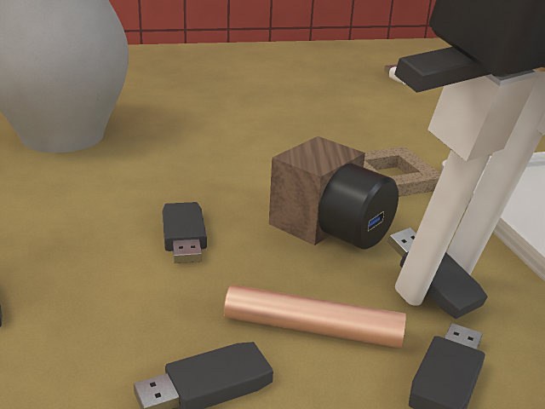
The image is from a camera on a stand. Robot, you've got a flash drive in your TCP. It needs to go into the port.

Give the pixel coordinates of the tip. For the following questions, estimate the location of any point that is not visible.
x=398, y=234
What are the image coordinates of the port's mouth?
x=375, y=221
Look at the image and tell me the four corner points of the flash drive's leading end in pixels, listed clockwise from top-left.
x=389, y=234, x=410, y=226, x=407, y=234, x=386, y=242
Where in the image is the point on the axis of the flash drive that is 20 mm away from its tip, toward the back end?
x=429, y=265
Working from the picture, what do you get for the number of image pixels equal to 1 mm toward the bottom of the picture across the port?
2.2
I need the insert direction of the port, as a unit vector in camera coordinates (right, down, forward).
[-0.76, -0.34, 0.55]
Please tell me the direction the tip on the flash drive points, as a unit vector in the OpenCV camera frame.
[-0.53, -0.62, 0.58]
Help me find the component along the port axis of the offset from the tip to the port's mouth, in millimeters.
14.0
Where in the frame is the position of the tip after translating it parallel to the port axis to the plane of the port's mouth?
x=371, y=223
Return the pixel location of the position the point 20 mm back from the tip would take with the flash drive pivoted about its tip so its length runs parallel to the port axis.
x=440, y=252
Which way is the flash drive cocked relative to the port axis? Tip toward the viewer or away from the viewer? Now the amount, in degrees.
6 degrees away
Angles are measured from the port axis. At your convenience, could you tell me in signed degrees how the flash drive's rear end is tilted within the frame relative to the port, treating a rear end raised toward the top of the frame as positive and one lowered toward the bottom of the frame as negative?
-20°
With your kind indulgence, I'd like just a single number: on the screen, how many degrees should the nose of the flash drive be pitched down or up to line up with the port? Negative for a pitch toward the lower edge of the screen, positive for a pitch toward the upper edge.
-20°
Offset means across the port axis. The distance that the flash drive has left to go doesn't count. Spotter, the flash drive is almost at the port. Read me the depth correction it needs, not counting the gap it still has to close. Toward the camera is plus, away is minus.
-3.7 mm
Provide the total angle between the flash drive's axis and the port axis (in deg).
21
